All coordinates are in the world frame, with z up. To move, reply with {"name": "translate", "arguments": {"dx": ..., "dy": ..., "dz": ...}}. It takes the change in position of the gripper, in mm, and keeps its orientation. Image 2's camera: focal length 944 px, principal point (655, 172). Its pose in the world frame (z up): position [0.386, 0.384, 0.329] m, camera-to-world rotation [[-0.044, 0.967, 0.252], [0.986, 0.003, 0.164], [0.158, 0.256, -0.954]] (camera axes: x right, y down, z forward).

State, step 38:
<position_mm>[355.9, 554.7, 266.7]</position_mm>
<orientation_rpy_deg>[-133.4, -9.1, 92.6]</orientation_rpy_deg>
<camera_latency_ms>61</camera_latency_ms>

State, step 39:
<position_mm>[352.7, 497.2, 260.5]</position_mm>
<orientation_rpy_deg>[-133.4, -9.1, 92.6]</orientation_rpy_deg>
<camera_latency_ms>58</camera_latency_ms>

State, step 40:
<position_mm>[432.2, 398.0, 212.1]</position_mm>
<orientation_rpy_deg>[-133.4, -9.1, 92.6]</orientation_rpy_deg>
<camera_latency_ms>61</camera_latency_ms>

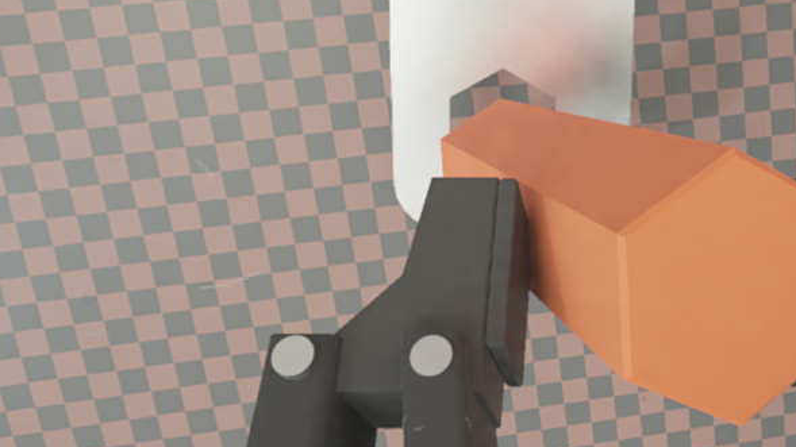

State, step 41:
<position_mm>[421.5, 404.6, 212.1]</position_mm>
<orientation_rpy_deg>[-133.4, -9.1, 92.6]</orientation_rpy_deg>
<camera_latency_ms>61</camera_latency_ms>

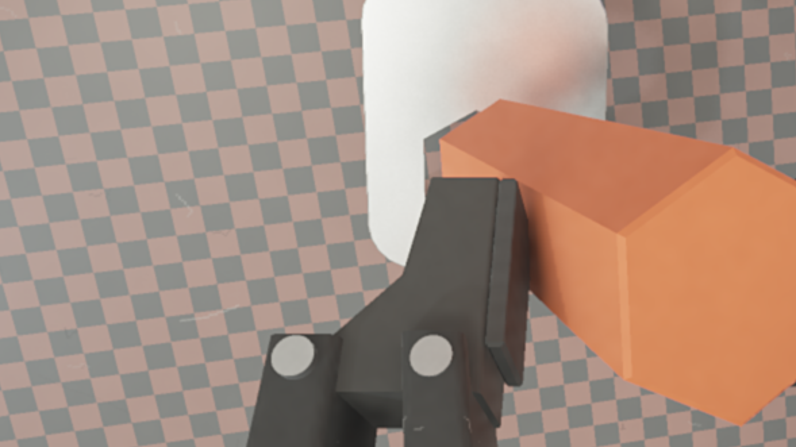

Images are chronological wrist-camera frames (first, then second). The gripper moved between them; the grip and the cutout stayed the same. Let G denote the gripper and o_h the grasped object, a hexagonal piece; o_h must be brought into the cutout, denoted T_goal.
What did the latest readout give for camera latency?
61 ms
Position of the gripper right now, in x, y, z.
[421.5, 404.6, 212.1]
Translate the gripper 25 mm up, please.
{"name": "translate", "arguments": {"dx": 0.0, "dy": 0.0, "dz": 25.0}}
